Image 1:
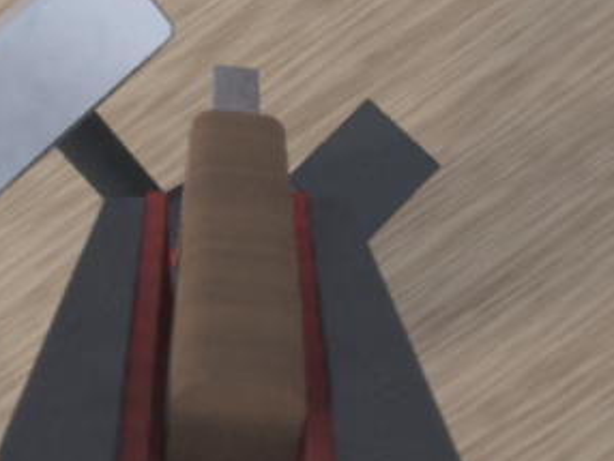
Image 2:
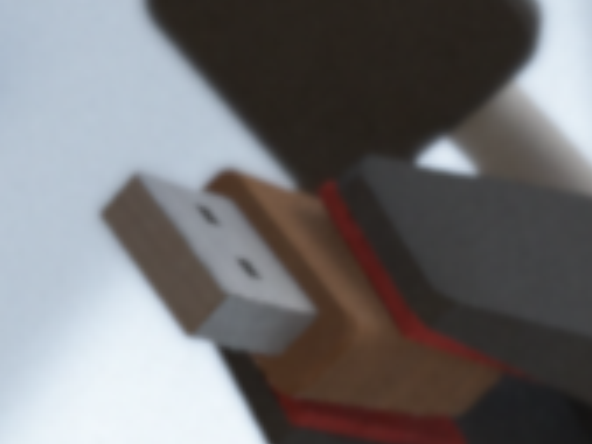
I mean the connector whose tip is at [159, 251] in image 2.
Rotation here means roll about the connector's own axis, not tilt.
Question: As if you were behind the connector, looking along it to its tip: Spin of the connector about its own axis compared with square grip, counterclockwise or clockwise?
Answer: clockwise
